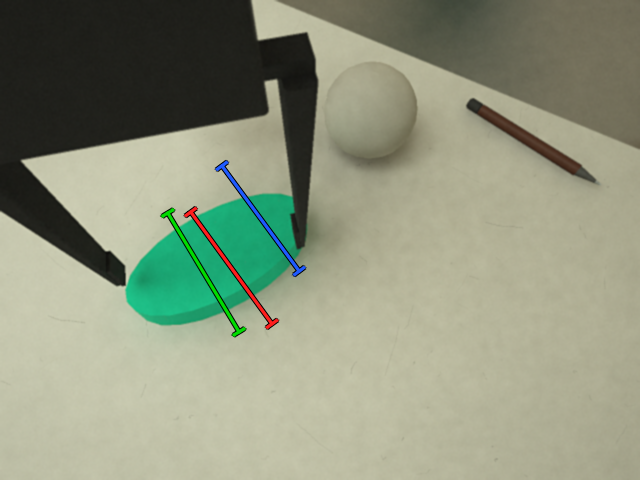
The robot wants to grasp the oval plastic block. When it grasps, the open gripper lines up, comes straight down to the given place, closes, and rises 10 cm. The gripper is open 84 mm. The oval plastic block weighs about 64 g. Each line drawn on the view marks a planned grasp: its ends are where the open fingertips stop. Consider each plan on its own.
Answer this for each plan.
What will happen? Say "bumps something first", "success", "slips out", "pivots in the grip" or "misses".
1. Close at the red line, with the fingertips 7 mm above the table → success
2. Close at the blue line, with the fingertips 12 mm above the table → success
